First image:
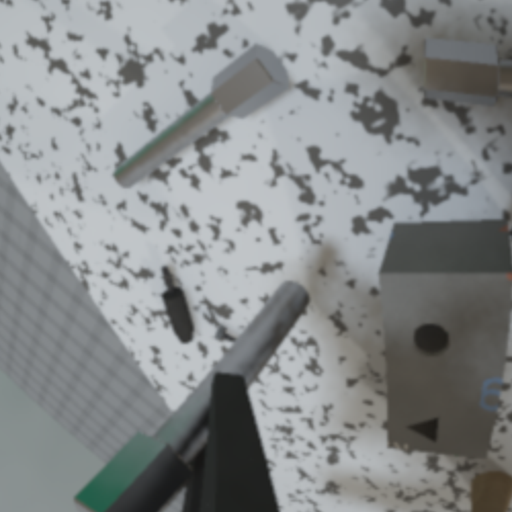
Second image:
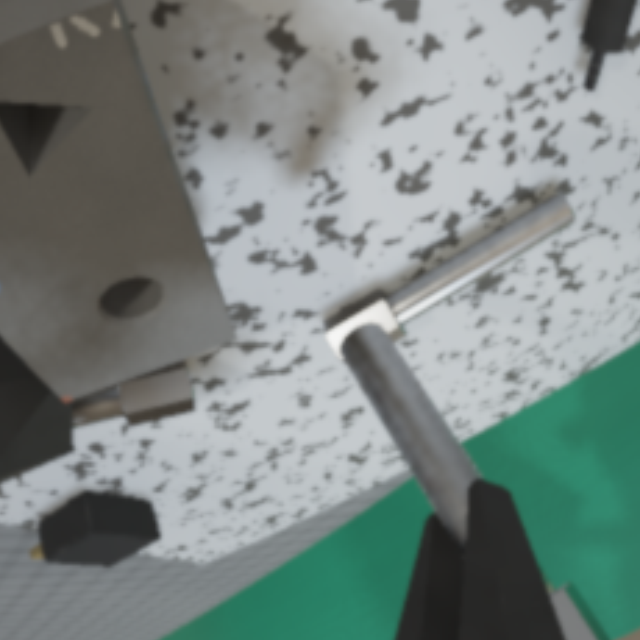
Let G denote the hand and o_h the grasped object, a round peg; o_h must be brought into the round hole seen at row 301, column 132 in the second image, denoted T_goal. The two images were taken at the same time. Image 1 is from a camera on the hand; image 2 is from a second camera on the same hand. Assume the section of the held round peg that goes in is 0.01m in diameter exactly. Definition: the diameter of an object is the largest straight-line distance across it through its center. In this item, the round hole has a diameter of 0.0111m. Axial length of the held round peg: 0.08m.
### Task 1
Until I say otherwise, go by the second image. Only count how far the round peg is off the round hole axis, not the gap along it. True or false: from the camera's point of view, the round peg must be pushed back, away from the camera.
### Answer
False

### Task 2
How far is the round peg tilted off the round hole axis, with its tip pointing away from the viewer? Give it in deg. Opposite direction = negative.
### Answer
1

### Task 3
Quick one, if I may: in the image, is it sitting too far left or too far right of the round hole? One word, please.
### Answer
right

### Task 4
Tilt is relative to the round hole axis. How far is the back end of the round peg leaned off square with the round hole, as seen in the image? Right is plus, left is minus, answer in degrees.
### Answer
6°

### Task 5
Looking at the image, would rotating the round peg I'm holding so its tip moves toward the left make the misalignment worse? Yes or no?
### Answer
Yes
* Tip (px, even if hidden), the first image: (295, 293)
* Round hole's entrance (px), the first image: (430, 340)
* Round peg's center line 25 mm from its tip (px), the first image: (251, 352)
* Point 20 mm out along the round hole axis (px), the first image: (420, 389)
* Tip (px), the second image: (358, 336)
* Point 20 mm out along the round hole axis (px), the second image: (156, 401)
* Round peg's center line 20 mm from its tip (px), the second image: (410, 417)
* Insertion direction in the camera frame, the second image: [-0.36, -0.77, 0.53]
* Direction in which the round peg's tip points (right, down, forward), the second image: [-0.45, -0.71, 0.54]
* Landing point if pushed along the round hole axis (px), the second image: (341, 299)
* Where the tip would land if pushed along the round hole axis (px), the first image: (305, 275)

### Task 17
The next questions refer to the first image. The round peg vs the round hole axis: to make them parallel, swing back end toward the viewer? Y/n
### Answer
Yes

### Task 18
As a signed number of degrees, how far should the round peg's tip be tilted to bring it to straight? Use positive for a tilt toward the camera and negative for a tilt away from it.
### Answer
-4°
